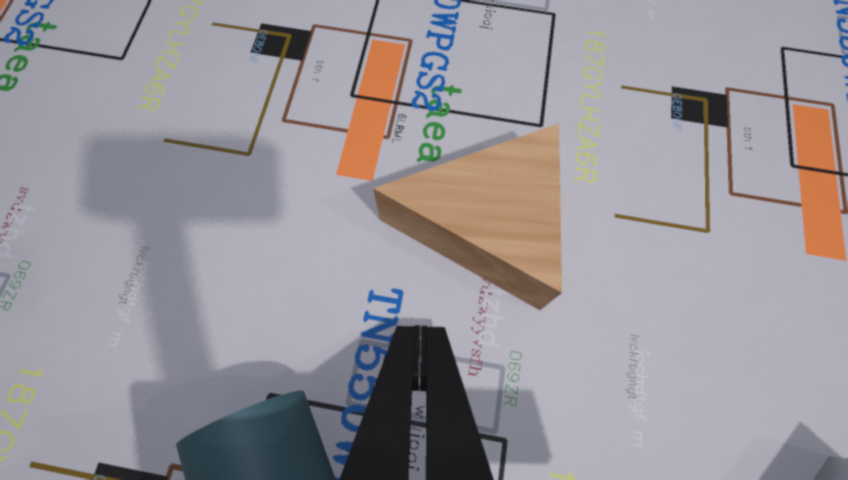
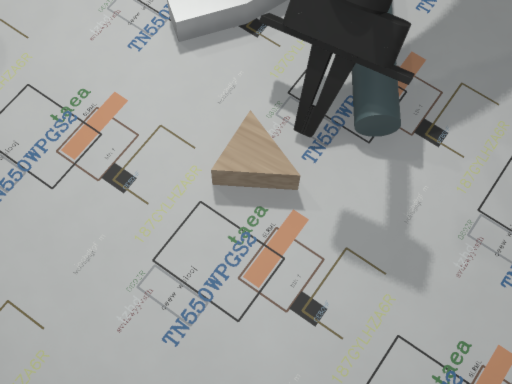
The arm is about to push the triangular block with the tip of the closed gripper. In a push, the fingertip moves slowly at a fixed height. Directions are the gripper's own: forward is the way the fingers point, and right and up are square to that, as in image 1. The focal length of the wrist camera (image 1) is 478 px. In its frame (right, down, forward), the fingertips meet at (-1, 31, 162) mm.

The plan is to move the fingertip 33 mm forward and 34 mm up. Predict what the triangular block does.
It slides, and turns clockwise by about 30° (seen from above).

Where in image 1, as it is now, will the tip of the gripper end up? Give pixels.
(424, 203)

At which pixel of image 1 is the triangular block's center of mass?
(491, 214)

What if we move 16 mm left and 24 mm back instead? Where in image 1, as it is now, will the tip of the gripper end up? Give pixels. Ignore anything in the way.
(366, 379)

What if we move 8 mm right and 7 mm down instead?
(444, 350)
